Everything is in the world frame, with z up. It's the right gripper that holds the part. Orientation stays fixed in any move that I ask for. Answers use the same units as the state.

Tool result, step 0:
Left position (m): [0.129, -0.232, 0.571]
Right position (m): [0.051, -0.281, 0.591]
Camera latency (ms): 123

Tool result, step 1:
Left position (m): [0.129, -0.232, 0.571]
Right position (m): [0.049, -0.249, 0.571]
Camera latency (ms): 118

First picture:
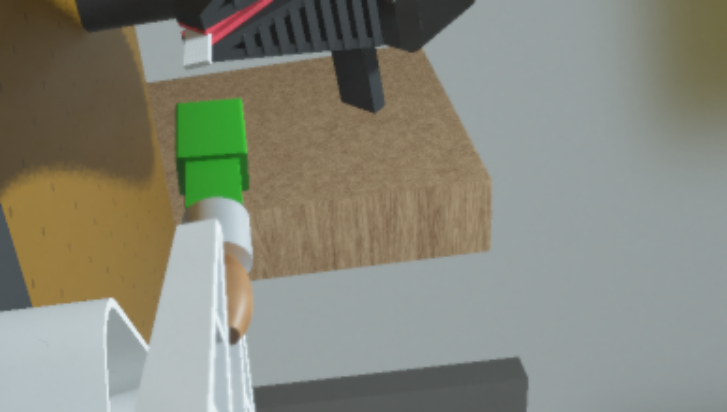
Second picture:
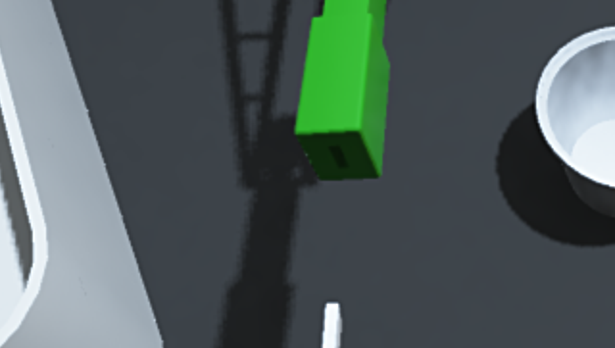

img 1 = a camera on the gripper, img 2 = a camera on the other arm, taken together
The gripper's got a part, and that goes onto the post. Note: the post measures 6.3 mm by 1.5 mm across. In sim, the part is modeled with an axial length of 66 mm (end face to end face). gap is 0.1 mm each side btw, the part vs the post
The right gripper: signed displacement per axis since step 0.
[-0.002, 0.032, -0.020]

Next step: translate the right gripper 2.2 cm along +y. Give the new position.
[0.049, -0.227, 0.571]
